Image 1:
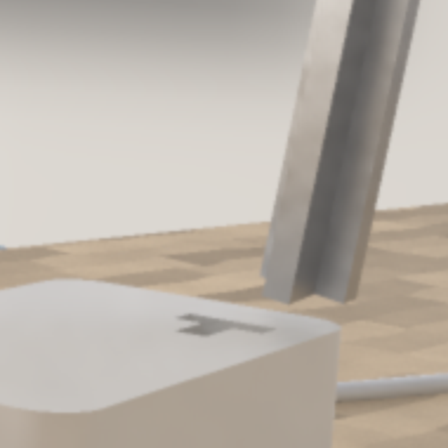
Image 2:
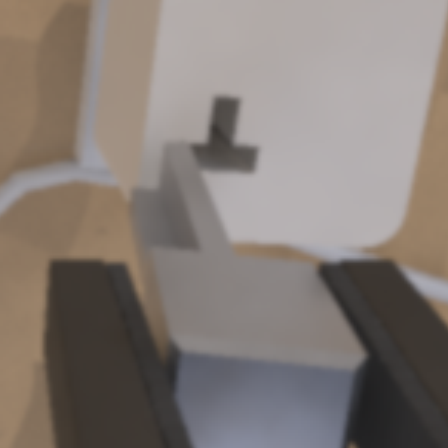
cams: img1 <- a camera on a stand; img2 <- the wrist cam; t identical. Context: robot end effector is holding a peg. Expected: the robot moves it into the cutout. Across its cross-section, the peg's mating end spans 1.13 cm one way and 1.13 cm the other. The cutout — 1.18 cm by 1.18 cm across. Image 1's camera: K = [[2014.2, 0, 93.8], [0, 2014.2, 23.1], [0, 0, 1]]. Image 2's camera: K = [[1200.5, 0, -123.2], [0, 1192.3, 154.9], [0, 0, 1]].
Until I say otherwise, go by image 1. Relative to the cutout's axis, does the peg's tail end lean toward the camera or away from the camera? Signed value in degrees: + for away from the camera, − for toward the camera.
-7
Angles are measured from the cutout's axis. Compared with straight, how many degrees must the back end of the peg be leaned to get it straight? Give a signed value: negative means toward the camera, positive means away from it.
+7°
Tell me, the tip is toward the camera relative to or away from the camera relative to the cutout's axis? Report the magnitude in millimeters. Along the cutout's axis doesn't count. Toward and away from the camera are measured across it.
Away, 2.1 mm
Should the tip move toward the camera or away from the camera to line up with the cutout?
Toward
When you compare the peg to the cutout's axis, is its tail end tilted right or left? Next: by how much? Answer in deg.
Right, 7 degrees
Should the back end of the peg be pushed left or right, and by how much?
Left, 7°
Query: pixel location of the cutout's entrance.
(212, 327)
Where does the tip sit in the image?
(295, 292)
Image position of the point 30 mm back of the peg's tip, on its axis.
(345, 50)
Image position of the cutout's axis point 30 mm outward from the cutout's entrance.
(231, 77)
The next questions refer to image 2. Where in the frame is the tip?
(171, 179)
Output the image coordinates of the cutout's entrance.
(221, 134)
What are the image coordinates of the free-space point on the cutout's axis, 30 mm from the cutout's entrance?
(288, 206)
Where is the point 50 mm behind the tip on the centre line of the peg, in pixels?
(213, 306)
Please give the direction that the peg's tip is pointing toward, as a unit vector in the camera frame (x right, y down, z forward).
[0.15, -0.25, 0.96]
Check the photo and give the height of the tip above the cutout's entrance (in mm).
4.7 mm
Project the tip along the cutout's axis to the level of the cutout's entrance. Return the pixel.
(164, 168)
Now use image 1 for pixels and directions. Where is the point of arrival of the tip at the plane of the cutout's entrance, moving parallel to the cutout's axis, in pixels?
(292, 331)
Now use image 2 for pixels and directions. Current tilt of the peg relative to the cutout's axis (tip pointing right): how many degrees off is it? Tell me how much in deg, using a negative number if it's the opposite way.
9
